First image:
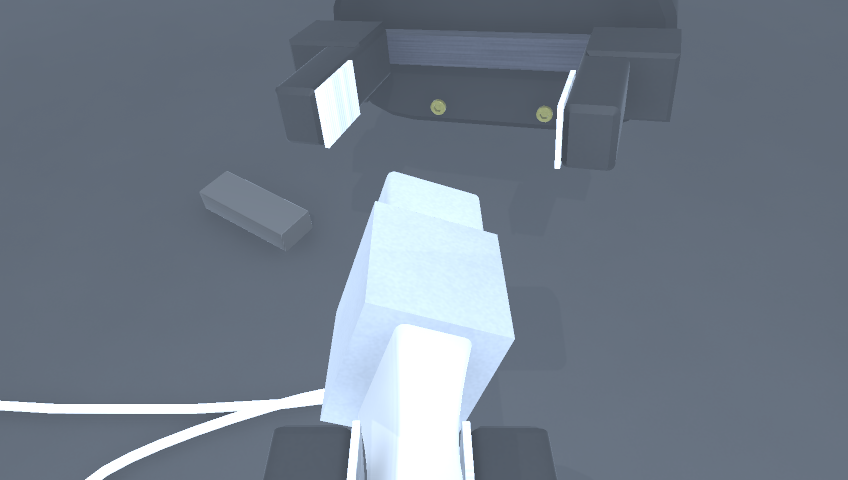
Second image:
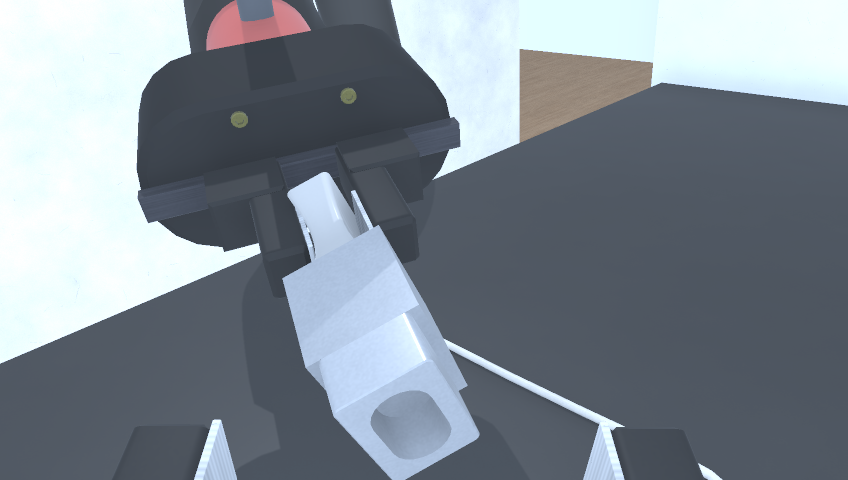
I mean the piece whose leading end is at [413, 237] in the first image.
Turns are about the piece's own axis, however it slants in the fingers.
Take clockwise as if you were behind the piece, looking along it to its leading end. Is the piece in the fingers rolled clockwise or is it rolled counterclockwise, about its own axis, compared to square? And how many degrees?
18° clockwise
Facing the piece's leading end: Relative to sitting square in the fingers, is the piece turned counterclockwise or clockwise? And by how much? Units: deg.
18° counterclockwise
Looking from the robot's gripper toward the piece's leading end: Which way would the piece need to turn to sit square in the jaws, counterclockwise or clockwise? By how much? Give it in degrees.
18° counterclockwise
